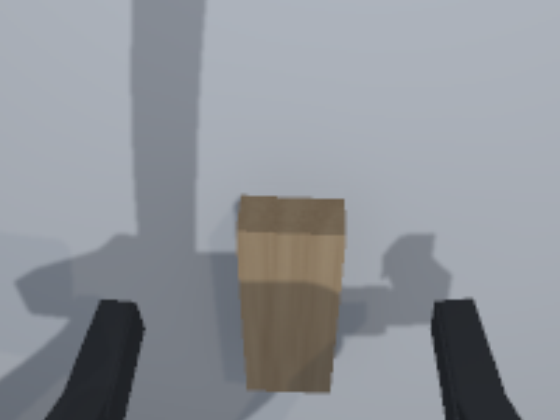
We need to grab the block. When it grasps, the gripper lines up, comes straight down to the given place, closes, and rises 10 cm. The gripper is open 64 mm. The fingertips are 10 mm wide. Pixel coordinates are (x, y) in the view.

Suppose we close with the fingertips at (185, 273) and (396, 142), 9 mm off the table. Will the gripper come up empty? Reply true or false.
true
